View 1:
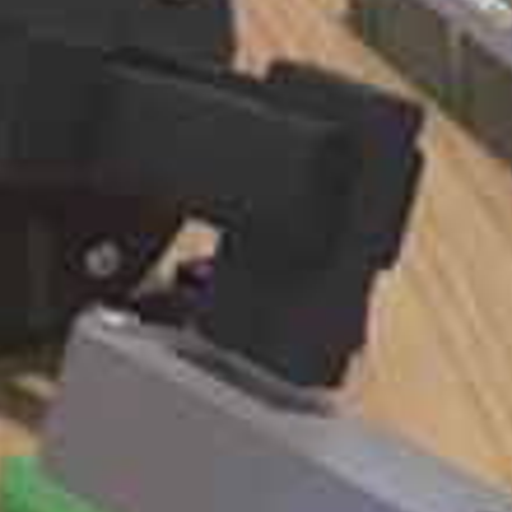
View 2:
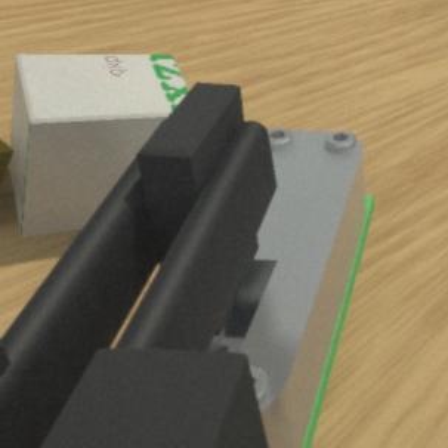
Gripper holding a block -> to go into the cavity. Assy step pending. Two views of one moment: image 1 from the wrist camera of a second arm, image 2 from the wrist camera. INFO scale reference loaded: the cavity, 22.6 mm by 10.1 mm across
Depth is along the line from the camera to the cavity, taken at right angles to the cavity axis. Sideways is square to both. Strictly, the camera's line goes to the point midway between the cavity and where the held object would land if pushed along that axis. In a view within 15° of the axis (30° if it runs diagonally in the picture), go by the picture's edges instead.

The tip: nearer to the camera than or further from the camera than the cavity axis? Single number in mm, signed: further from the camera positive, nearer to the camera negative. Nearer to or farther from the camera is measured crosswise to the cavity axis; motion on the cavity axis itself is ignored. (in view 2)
1.3
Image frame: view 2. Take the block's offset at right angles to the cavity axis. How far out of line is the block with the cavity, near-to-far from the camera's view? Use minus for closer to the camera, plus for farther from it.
+1.3 mm
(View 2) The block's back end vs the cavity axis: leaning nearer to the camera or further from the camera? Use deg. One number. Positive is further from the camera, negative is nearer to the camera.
-1
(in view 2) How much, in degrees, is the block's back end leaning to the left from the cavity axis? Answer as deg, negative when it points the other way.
-2
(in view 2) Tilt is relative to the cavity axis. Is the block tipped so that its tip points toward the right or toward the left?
Its tip points toward the left.
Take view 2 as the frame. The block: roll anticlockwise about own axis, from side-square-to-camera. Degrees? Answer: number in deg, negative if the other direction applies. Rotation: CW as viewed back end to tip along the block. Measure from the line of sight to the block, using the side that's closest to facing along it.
-26
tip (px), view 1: [264, 362]
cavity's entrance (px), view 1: [245, 381]
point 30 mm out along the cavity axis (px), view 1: [325, 134]
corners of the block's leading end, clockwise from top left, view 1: [198, 336], [235, 339], [333, 390], [295, 387]
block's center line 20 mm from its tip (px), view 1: [313, 198]
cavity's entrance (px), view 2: [227, 306]
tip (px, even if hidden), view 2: [219, 290]
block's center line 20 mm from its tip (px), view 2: [204, 193]
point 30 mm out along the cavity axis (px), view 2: [198, 155]
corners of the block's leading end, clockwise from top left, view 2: [222, 251], [254, 253], [216, 335], [179, 332]
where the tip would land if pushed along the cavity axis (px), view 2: [222, 302]
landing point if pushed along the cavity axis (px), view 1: [257, 384]
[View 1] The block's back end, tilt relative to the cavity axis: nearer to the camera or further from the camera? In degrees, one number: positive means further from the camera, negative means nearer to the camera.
-1
